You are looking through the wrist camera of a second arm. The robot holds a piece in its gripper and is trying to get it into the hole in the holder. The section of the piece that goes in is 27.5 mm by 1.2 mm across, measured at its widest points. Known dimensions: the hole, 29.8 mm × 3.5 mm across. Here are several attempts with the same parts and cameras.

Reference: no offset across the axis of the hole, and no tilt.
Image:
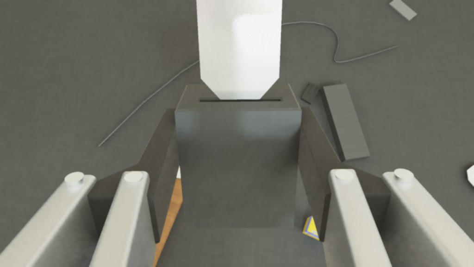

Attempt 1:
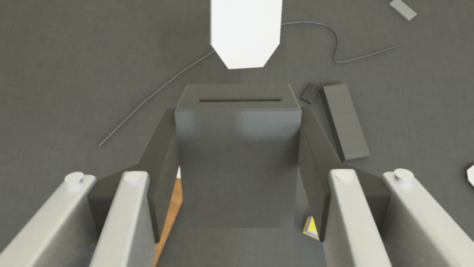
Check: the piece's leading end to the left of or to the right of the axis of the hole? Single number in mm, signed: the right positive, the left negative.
2
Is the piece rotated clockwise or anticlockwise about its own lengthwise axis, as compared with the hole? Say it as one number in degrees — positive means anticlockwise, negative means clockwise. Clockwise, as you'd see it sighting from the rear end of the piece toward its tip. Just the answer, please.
32
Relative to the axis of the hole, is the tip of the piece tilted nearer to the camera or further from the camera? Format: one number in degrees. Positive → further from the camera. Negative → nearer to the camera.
-6
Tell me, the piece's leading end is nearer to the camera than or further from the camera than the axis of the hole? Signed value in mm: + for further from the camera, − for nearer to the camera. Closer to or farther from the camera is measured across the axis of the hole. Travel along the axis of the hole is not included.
0
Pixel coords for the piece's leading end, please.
[245, 67]
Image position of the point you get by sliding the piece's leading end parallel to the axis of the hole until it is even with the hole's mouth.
[245, 99]

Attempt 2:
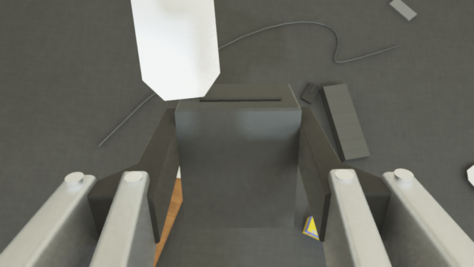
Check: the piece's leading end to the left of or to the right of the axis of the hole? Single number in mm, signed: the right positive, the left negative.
-20
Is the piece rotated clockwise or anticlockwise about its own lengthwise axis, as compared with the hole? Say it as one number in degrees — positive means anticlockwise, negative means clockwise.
10
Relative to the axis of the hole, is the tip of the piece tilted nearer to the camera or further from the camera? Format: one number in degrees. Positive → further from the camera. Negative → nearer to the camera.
-10
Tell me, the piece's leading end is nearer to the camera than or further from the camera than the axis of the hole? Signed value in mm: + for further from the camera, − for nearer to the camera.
2
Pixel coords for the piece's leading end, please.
[184, 98]
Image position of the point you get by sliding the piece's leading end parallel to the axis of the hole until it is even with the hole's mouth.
[184, 99]
